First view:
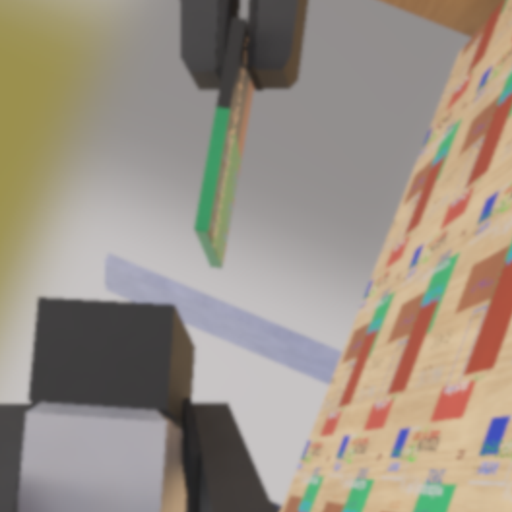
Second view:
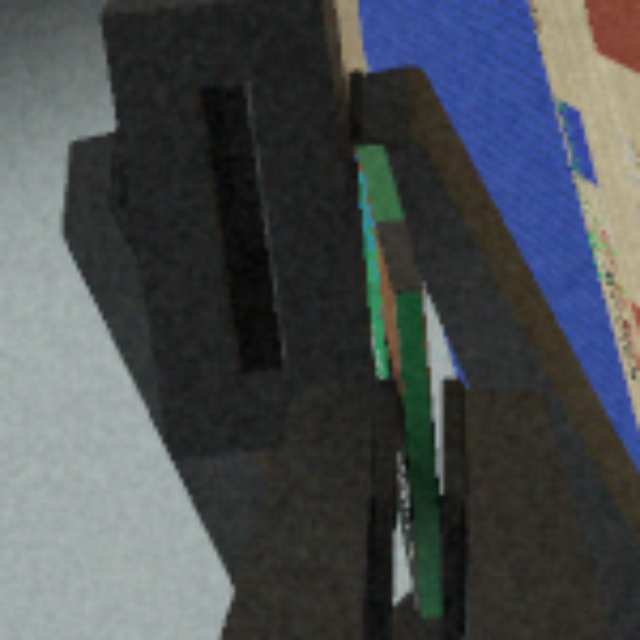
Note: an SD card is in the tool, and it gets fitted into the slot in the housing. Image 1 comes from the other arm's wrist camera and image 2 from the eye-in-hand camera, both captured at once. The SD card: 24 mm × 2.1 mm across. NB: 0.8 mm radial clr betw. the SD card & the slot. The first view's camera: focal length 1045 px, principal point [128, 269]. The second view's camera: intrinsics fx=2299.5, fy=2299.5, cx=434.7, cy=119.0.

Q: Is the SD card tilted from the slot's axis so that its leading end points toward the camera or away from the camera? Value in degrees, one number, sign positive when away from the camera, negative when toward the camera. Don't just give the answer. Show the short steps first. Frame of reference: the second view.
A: Leading end at [381, 288]
30 mm back along its center line: [418, 445]
If it were straight, that would be at [369, 449]
The difference has a component of 10.2 px toward the camera
At about 13.63 px/mm, that's 10.2 / 13.63 = 0.7 mm
Its back end leans asin(0.7 / 30) = 1° that way, so its leading end points away from the camera
Answer: 1

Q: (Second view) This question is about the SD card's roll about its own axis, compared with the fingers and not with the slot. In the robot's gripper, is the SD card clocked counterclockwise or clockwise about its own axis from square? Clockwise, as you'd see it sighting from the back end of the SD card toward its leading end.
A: Counterclockwise

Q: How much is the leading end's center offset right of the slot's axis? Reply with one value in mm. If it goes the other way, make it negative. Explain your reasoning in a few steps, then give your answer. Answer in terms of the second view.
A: Leading end at [381, 288], slot at [242, 233]
Gap along the axis ≈ 11.6 mm
Pushed straight in, it lands at [385, 238]
Its miss has a component of 141.3 px right
Scale that way ≈ 11.85 px/mm
Offset = 141.3 / 11.85 = 11.9 mm
Answer: 11.9

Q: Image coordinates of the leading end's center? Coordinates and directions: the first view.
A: [209, 251]

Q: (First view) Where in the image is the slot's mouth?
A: [125, 324]

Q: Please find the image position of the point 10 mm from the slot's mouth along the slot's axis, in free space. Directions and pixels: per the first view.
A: [130, 260]

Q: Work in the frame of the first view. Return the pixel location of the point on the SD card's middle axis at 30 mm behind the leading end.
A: [242, 64]

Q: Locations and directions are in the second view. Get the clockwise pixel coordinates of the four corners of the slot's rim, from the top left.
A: [200, 91], [244, 86], [284, 370], [241, 374]

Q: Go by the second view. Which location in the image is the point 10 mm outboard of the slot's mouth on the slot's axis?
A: [232, 275]

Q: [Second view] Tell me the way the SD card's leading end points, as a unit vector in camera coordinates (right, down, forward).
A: [-0.10, -0.28, 0.95]

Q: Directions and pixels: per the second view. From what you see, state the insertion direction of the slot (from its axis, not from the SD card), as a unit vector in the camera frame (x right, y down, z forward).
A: [0.00, -0.29, 0.96]

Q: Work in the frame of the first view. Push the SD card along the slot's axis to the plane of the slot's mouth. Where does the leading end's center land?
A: [204, 327]
